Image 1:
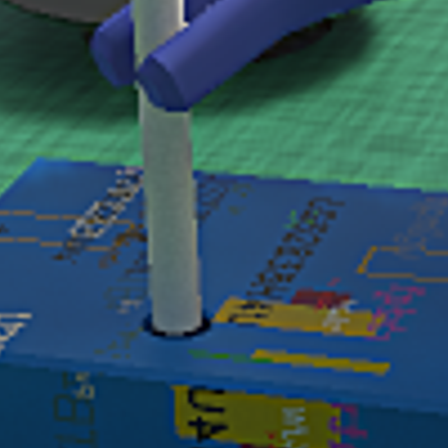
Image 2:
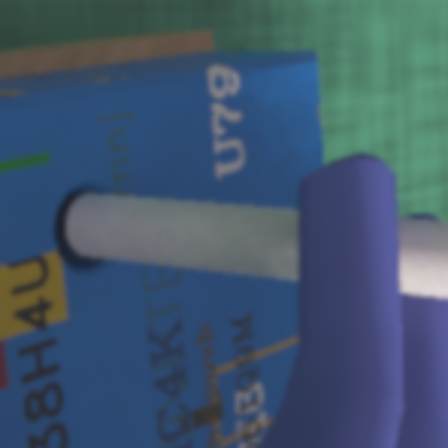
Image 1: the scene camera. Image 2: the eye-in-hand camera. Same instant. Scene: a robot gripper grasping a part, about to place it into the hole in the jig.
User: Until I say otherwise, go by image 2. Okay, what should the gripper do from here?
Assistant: It's lined up and straight, so slide it straight in.
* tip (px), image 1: [177, 322]
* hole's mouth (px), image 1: [178, 322]
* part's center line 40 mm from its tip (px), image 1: [160, 37]
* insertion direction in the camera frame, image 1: [0.07, 0.94, 0.33]
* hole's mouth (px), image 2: [89, 228]
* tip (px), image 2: [90, 225]
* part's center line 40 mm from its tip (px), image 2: [404, 255]
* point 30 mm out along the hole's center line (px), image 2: [314, 252]
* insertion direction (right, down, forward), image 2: [-0.81, -0.10, 0.58]
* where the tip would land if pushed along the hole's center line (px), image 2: [88, 225]
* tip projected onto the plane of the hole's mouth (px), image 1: [177, 323]
